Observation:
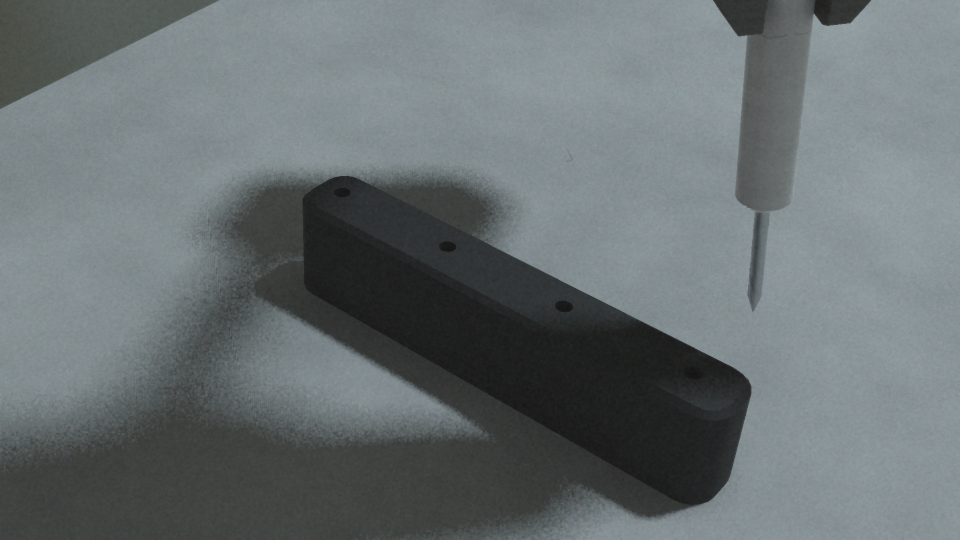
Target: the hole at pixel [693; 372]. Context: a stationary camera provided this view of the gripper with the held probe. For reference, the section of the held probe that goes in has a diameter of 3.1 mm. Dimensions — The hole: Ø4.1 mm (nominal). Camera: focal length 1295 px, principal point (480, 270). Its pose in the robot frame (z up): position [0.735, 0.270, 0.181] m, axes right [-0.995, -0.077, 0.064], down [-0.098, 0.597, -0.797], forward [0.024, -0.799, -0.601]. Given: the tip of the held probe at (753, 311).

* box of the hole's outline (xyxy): [683, 366, 702, 379]
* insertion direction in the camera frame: [-0.06, 0.80, 0.60]
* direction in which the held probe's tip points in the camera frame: [0.06, 0.79, 0.62]
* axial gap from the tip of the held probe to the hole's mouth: 2.1 mm
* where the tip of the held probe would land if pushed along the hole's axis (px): (751, 318)
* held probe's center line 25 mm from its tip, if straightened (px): (776, 217)
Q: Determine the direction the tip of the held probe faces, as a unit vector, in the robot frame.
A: [-0.12, -0.03, -0.99]
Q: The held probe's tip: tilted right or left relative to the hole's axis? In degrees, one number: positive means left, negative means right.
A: -6
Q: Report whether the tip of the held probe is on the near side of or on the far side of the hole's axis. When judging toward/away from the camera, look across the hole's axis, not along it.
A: far side
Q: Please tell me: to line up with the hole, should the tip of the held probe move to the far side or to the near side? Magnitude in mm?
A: 22.8 mm to the near side
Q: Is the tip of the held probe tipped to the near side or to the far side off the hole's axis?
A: far side
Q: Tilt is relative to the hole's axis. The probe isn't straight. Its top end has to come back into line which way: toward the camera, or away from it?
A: away
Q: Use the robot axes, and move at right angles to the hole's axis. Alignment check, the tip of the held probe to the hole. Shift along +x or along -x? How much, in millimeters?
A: 13.9 mm +x
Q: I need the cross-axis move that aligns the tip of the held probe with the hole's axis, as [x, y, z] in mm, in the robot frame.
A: [13.9, 20.3, 0.0]
